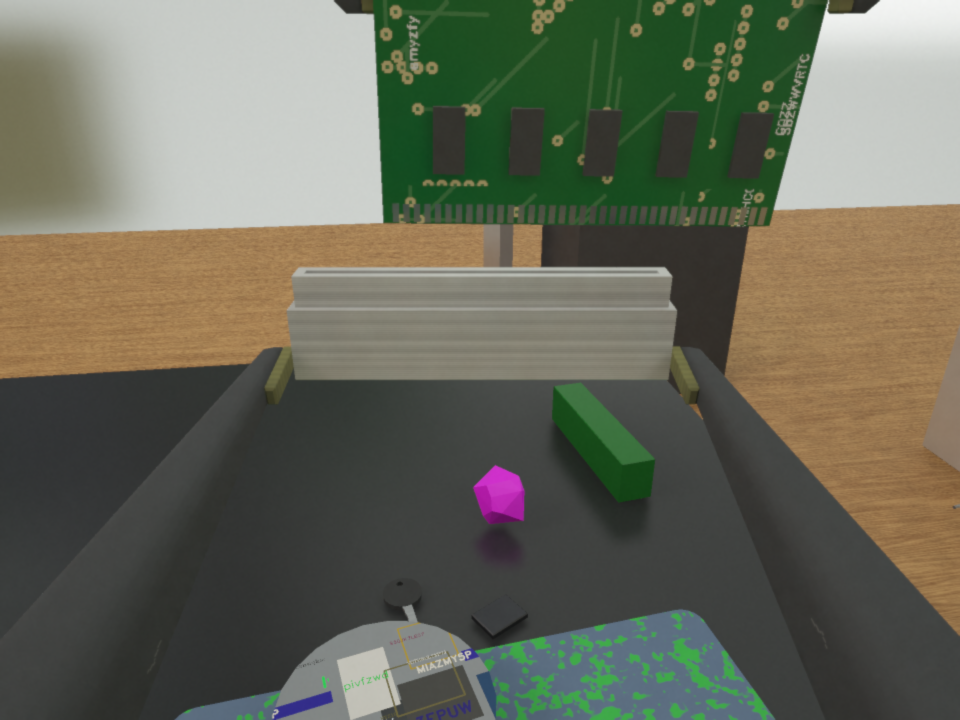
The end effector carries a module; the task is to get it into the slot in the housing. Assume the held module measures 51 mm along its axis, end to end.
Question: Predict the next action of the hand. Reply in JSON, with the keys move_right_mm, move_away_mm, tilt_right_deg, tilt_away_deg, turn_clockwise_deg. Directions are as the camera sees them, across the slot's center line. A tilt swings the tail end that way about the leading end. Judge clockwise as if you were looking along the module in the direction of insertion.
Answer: {"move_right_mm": -19.8, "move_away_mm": 8.2, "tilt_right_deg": -2, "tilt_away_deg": 6, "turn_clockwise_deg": 4}
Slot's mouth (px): (481, 272)
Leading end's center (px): (579, 224)
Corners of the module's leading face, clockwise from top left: (392, 221), (758, 224), (761, 227), (391, 223)
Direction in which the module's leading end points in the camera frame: [-0.03, 0.86, 0.52]

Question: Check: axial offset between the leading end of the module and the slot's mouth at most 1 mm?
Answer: No
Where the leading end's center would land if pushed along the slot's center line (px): (575, 286)
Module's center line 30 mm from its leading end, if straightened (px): (589, 57)
